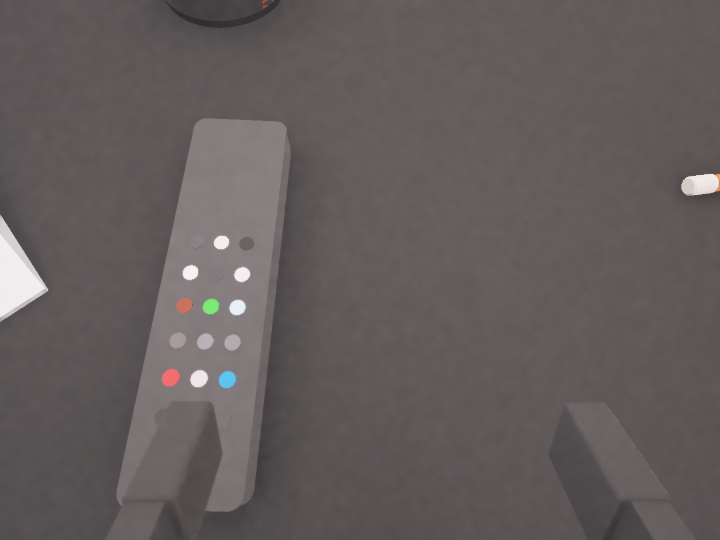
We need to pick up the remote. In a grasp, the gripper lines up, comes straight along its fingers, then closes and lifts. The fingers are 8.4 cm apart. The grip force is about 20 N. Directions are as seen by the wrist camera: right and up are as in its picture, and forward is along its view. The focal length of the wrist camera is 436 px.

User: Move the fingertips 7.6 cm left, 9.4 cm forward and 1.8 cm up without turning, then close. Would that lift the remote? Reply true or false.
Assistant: true

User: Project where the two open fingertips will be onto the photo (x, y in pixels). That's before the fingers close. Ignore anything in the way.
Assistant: [120, 316] and [302, 317]

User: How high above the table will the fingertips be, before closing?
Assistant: 1.3 cm

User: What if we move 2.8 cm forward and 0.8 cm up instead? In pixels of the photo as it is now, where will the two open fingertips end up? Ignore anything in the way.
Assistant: [248, 371] and [515, 372]

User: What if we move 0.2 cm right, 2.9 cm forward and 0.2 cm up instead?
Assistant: [256, 387] and [521, 388]

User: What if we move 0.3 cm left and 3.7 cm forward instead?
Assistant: [245, 388] and [497, 389]

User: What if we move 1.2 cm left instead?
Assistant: [170, 429] and [507, 429]

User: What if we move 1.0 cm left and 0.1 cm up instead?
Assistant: [176, 423] and [513, 424]
